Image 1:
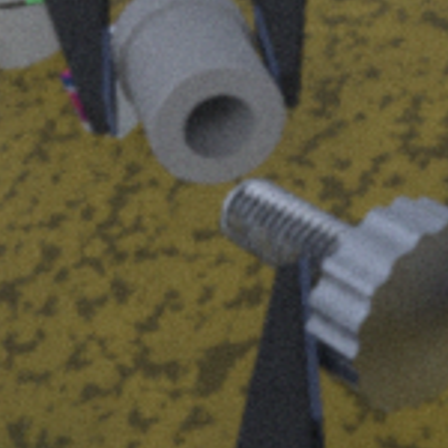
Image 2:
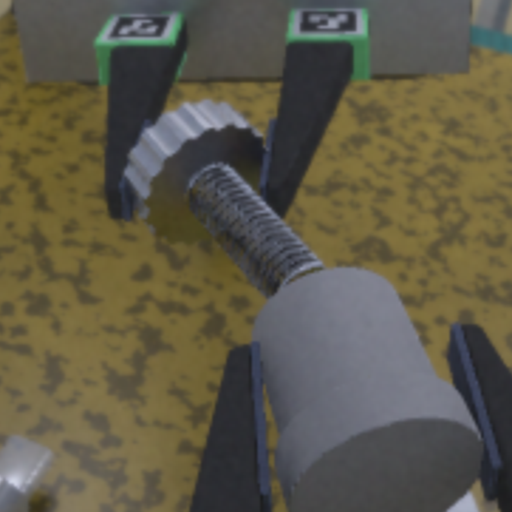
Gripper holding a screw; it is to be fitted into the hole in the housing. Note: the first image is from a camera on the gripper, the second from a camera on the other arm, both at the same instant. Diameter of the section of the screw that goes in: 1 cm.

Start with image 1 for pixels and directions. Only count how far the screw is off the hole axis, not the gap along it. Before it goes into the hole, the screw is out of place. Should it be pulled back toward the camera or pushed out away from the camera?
Pulled back
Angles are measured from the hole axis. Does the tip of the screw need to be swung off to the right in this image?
Yes.
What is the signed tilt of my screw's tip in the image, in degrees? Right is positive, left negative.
-22°
